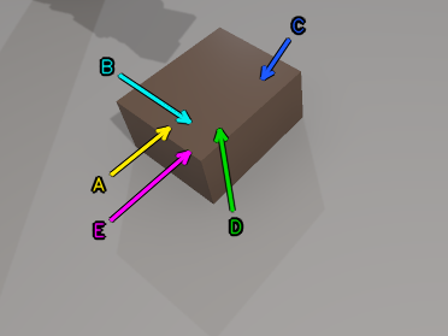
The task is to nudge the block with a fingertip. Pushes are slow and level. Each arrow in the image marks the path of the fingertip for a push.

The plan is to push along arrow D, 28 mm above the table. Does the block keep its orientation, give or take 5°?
No
